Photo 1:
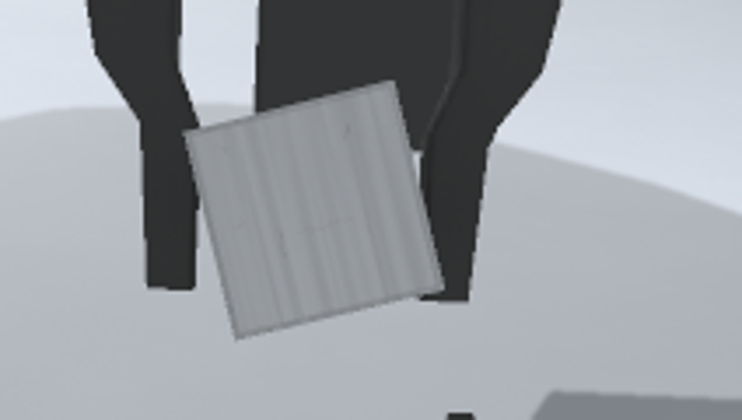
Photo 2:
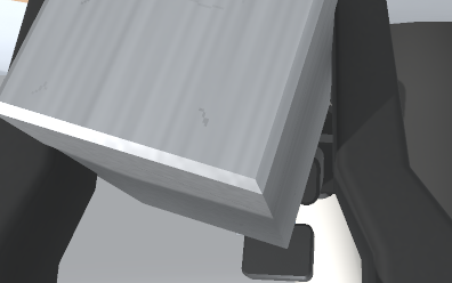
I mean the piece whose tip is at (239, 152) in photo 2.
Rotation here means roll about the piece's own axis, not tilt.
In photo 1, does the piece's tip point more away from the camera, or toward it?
toward

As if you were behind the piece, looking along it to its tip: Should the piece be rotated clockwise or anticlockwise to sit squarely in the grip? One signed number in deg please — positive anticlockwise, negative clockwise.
16

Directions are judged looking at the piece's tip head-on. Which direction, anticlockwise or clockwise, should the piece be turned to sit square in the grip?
clockwise

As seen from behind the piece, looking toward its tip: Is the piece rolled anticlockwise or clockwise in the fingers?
clockwise
